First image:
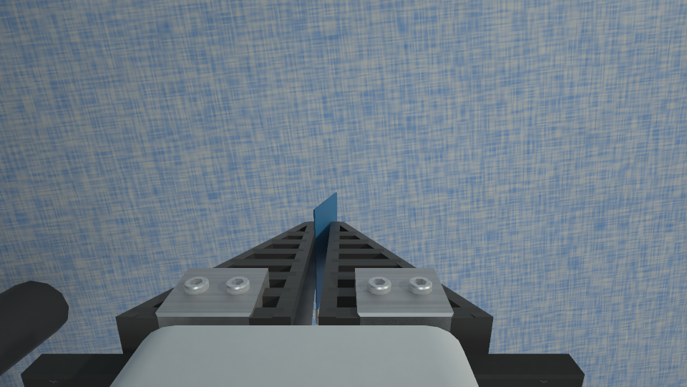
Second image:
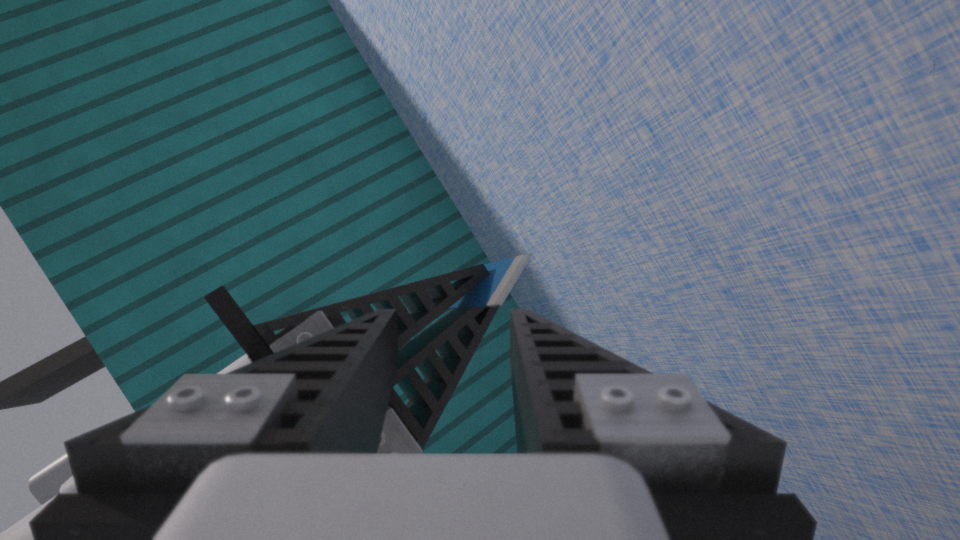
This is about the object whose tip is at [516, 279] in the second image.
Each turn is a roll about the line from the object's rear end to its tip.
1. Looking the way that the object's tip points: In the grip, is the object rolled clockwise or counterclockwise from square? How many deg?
clockwise, 20 degrees

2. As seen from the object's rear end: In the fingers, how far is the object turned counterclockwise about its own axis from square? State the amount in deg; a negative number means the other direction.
-20

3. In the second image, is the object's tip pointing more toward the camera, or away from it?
toward

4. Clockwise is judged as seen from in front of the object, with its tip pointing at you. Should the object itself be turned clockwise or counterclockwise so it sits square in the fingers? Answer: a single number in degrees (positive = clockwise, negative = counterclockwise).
20
